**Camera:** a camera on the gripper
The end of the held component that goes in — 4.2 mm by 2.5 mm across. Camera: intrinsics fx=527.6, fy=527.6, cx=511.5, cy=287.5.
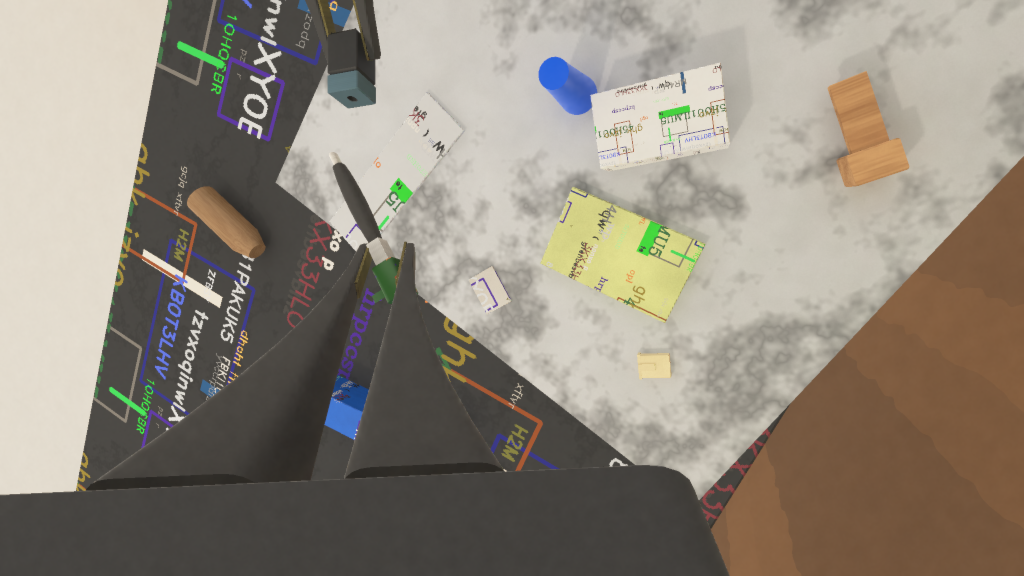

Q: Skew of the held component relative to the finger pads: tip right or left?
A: Left

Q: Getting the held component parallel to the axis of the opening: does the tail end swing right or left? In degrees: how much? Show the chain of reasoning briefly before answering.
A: Tip at [333, 154]
50 mm back along its center line: [388, 266]
If it were straight, that would be at [333, 285]
The difference has a component of 53.3 px right
At about 2.87 px/mm, that's 53.3 / 2.87 = 18.6 mm
Its tail end leans asin(18.6 / 50) = 22° that way, so its tip points left
Answer: Left, 22°

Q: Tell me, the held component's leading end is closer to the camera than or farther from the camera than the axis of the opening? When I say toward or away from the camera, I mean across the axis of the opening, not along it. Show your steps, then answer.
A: Tip at [333, 154], opening at [352, 98]
Gap along the axis ≈ 20.9 mm
Pushed straight in, it lands at [333, 101]
Its miss has a component of 4.6 px farther from the camera
Scale that way ≈ 1.17 px/mm
Offset = 4.6 / 1.17 = 3.9 mm
Answer: Farther

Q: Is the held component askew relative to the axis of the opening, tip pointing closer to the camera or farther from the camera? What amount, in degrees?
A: Farther, 16°
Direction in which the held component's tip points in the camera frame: [-0.47, -0.85, 0.23]
